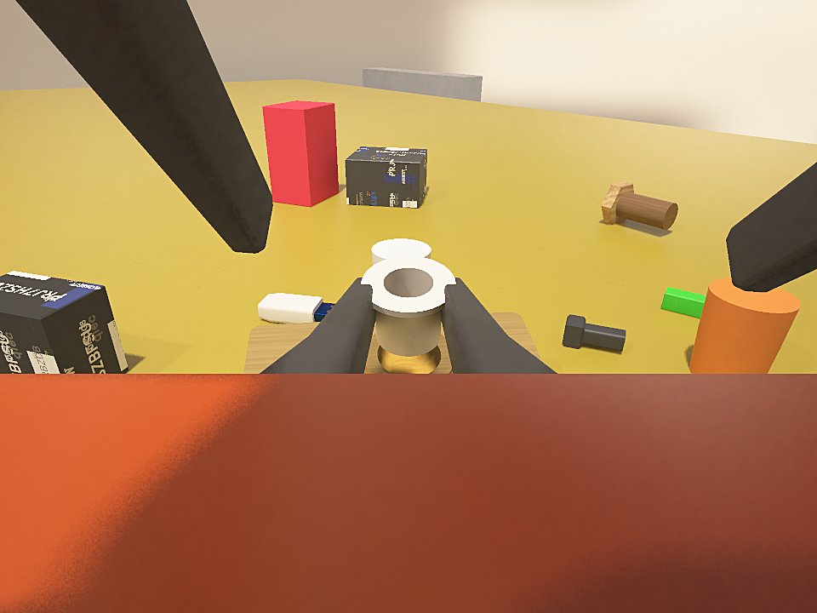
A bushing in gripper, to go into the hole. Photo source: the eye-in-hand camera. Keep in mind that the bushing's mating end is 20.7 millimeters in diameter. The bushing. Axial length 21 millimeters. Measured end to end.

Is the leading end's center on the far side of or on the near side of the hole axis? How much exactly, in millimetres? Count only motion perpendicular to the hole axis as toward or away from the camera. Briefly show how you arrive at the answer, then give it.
Leading end at (408, 333), hole at (409, 353)
Gap along the axis ≈ 9.5 mm
Pushed straight in, it lands at (407, 355)
Its miss has a component of 1.5 px to the near side
Scale that way ≈ 2.11 px/mm
Offset = 1.5 / 2.11 = 0.7 mm
Answer: near side, 0.7 mm

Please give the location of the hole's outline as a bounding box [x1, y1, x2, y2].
[377, 332, 441, 377]

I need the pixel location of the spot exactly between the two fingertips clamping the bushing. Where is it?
(408, 298)

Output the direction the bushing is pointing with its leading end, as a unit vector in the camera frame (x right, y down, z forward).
[0.00, 0.78, 0.63]

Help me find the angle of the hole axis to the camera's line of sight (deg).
46°

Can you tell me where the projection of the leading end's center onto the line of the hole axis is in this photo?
(410, 332)
